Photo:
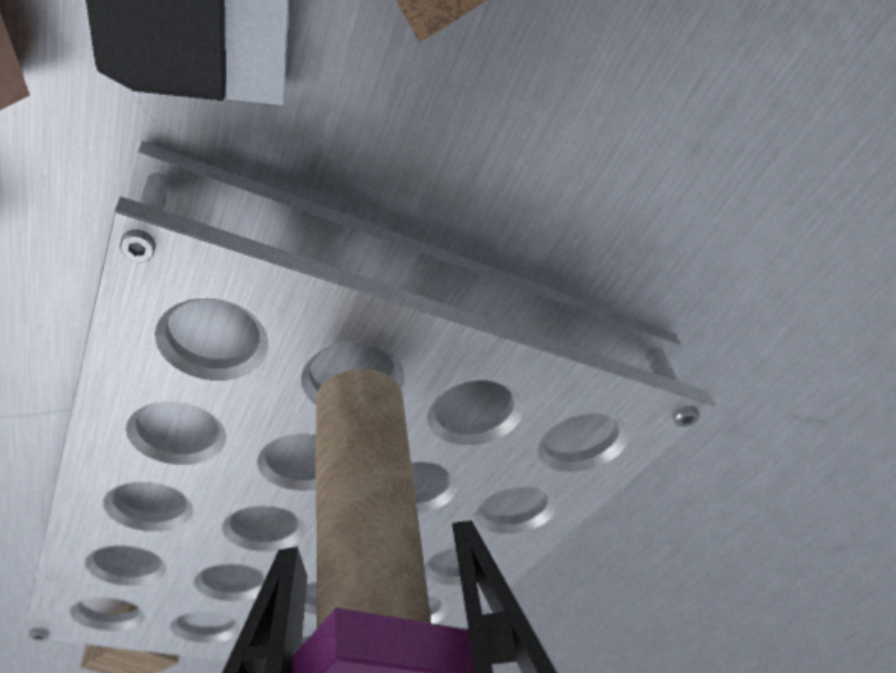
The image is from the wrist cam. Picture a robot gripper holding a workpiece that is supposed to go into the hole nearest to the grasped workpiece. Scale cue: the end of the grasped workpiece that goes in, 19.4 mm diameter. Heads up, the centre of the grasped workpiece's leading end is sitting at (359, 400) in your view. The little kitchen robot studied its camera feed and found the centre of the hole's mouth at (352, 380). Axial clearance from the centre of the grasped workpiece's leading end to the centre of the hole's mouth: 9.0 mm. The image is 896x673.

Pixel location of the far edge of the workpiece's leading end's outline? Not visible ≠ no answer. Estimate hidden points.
(361, 428)
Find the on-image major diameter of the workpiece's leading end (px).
87
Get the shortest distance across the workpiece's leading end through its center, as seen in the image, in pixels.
59
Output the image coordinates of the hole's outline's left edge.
(309, 382)
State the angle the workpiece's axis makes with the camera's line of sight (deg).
47
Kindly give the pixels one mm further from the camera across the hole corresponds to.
3.0
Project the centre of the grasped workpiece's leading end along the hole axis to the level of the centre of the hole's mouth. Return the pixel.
(357, 372)
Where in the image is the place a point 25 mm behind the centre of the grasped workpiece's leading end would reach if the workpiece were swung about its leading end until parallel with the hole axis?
(365, 492)
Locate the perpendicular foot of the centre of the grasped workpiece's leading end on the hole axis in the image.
(354, 408)
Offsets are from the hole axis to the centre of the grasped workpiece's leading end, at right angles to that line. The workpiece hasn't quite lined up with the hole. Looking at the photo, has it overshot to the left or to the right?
It has overshot to the right.
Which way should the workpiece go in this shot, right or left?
It should go left.
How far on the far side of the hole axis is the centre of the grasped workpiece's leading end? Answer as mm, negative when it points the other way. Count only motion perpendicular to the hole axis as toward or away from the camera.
-2.7
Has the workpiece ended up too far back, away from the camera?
No
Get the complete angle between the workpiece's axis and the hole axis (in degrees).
0
